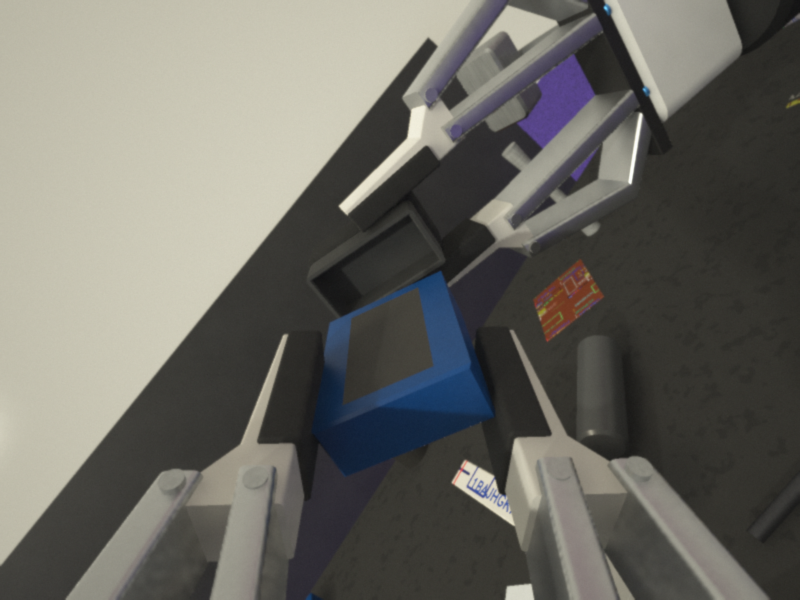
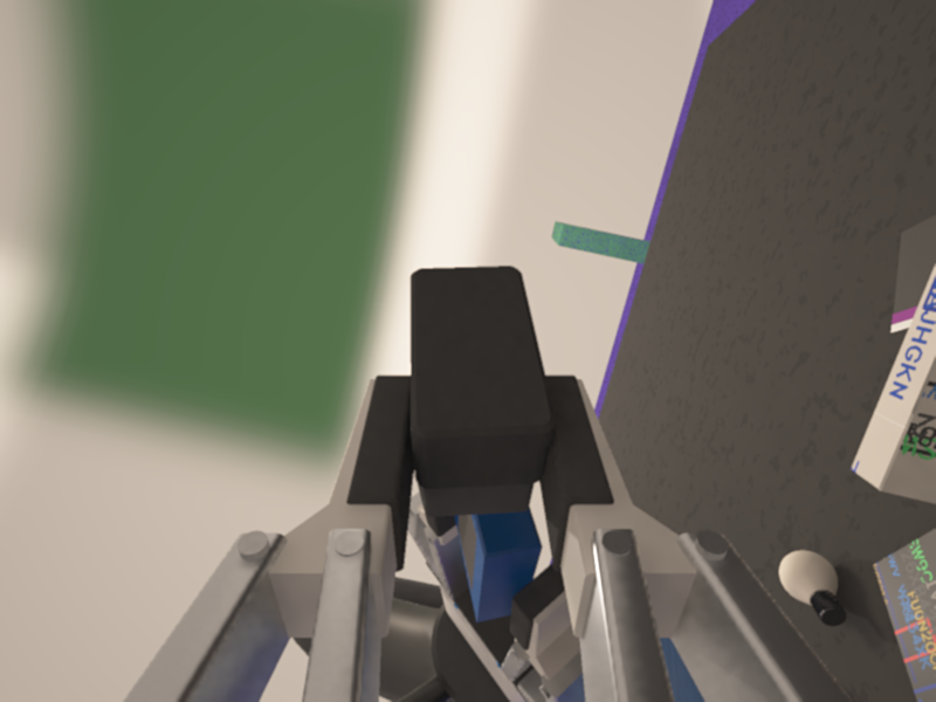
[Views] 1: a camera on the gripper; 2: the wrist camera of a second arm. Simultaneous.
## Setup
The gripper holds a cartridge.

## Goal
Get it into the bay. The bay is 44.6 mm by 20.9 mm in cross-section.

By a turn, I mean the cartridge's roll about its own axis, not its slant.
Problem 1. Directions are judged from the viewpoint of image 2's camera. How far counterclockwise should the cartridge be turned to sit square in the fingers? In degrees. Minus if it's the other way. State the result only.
26
